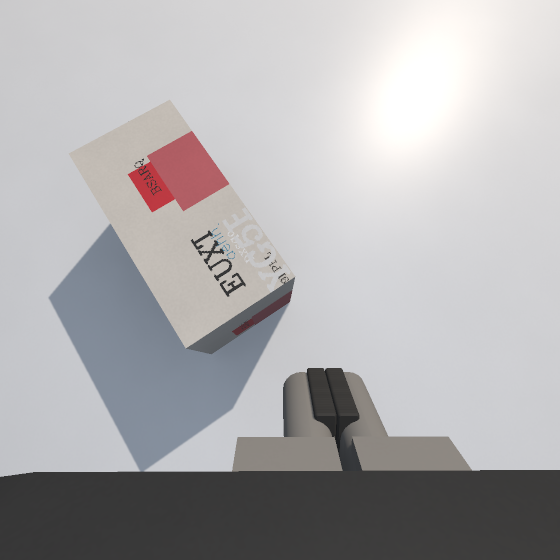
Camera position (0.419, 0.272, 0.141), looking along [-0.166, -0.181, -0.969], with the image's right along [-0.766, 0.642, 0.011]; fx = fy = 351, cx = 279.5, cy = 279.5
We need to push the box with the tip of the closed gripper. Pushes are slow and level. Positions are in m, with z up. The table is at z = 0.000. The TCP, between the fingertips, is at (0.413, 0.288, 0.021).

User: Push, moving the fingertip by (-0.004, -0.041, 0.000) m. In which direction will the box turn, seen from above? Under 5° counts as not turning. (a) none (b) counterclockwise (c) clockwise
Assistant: a
